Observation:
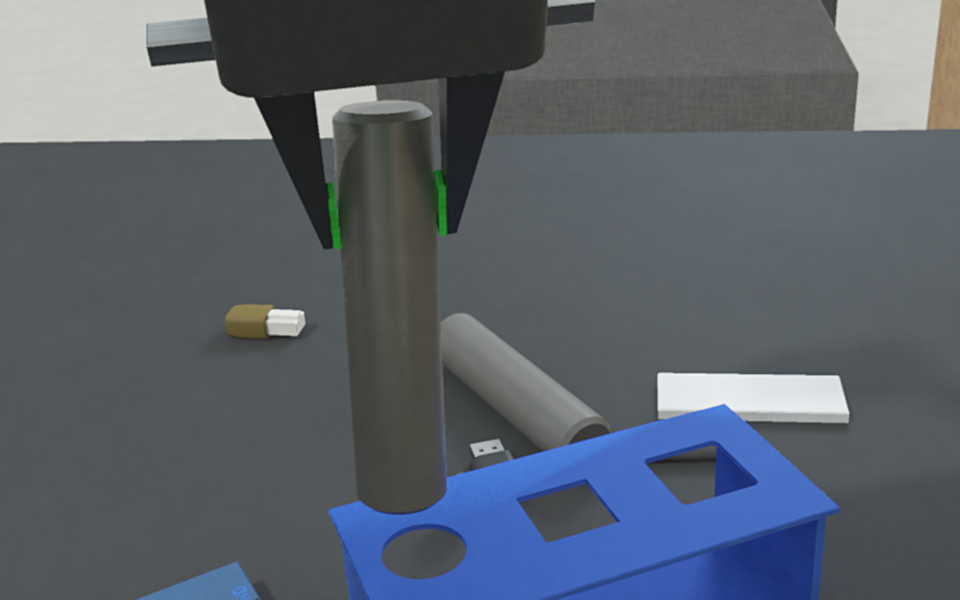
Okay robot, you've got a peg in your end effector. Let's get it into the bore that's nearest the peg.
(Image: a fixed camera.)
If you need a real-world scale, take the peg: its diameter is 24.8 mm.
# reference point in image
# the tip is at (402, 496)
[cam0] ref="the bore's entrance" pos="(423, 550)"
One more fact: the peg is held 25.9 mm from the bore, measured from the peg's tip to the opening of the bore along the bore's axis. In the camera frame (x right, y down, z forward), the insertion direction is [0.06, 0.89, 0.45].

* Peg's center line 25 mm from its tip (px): (398, 413)
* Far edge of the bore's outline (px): (420, 524)
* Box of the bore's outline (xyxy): [380, 523, 466, 579]
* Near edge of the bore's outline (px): (426, 578)
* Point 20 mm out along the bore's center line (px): (418, 494)
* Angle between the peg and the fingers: 30°
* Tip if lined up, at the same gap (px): (416, 477)
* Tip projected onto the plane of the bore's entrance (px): (410, 570)
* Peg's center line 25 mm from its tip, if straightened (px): (394, 420)
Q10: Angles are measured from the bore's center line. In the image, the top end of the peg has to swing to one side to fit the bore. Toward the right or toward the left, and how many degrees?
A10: Toward the left, 3°
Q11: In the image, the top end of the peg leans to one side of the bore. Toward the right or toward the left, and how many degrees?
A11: Toward the right, 3°
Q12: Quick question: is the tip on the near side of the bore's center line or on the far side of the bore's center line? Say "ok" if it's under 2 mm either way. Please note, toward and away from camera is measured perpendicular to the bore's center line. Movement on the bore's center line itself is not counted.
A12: Near side
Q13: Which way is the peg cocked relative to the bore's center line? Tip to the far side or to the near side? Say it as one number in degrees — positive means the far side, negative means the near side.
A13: -9
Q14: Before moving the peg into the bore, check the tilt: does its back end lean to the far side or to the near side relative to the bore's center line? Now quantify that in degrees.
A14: Far side, 9°
